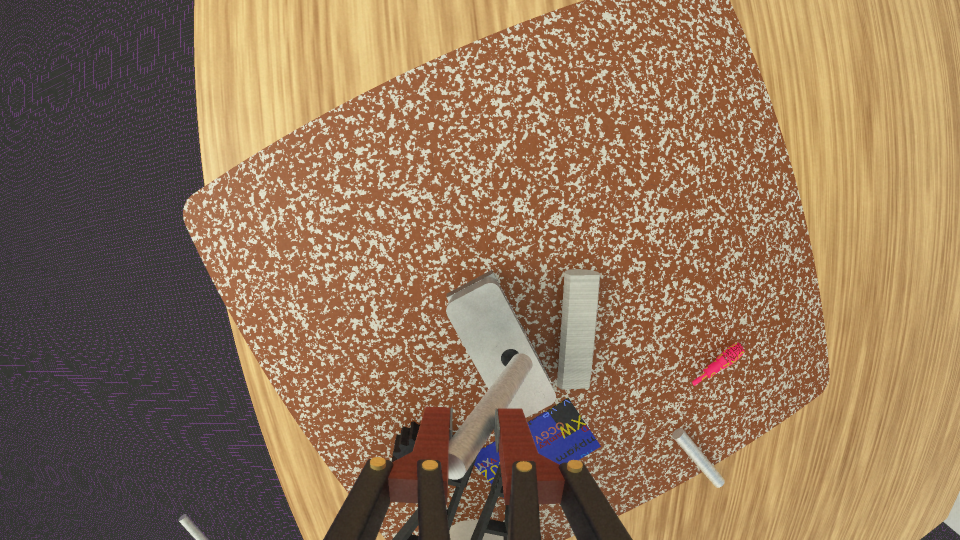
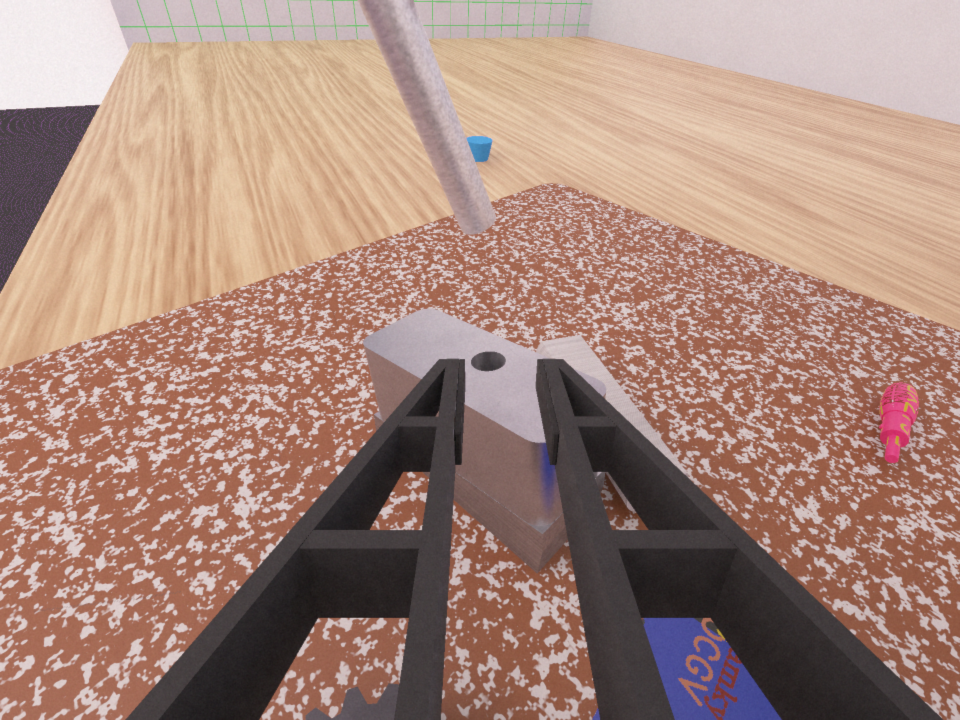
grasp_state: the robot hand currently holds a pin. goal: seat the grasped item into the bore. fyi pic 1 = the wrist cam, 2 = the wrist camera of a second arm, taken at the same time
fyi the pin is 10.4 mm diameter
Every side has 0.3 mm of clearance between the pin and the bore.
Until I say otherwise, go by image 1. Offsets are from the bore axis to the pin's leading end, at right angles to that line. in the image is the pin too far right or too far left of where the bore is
too far right
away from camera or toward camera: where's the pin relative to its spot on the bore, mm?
toward camera, 8.2 mm
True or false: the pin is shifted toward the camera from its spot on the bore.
True
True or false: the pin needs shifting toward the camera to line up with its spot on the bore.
False
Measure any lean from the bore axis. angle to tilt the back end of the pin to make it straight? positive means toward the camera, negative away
+3°
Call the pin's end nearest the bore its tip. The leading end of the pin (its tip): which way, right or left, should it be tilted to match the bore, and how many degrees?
Left, 21°
